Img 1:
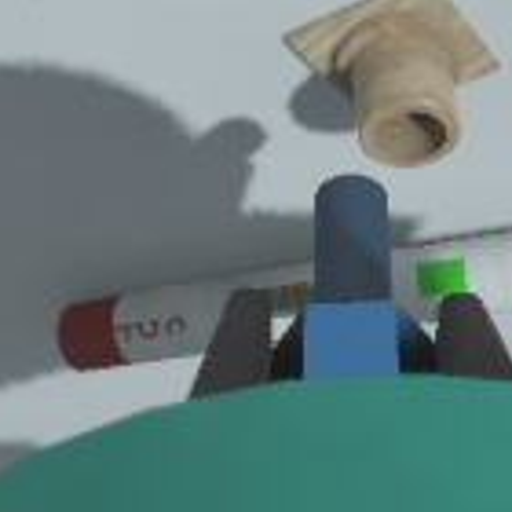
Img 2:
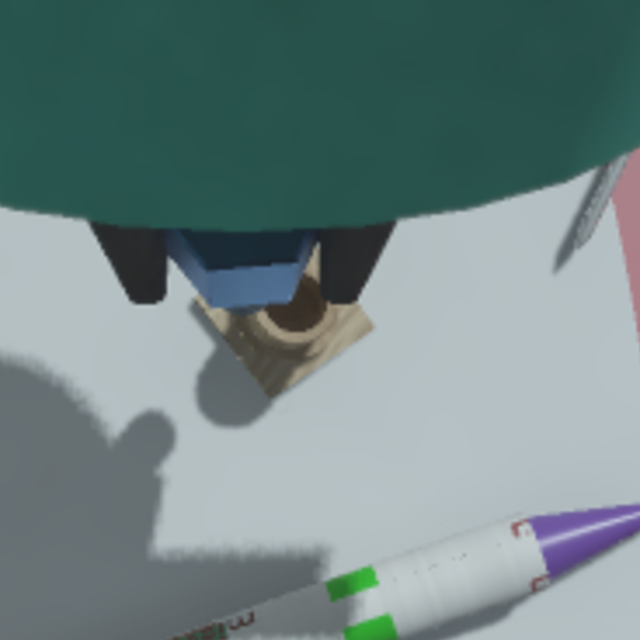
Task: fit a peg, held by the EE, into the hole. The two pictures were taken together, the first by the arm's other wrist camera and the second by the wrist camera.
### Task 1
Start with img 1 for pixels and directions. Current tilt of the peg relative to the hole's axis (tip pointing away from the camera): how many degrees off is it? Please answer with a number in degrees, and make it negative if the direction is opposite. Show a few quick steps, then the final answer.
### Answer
If it were straight, the peg would be seen about 52° from end-on
It's seen about 45° from end-on
Its back end leans 52 - 45 = 7° toward the camera, so its tip points away from the camera
=> 7
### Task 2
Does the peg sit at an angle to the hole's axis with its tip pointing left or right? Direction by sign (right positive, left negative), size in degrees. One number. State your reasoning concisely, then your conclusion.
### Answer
Tip at [351, 200]
20 mm back along its center line: [353, 321]
If it were straight, that would be at [361, 333]
The difference has a component of 6.3 px left
At about 8.55 px/mm, that's 6.3 / 8.55 = 0.7 mm
Its back end leans asin(0.7 / 20) = 2° that way, so its tip points right
=> 2
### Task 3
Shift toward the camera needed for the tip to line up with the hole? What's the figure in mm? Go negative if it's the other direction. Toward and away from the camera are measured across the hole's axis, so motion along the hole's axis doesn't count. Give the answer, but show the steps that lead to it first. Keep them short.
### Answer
Tip at [351, 200], hole at [410, 137]
Gap along the axis ≈ 11.7 mm
Pushed straight in, it lands at [345, 132]
Its miss has a component of 11.4 px toward the camera
Scale that way ≈ 4.88 px/mm
Offset = 11.4 / 4.88 = 2.3 mm
=> -2.3
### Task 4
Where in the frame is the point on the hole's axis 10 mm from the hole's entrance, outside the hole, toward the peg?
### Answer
[417, 194]
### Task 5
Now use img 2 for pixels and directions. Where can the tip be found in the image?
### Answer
[243, 286]
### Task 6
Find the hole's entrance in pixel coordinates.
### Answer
[295, 302]
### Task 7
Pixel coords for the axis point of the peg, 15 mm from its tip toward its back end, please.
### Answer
[243, 260]
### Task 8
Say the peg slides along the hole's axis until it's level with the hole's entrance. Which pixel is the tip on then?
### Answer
[239, 294]
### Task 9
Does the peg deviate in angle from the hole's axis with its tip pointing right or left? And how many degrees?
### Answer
3° right
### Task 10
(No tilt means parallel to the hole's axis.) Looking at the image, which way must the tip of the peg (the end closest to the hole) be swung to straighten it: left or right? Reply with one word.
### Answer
left
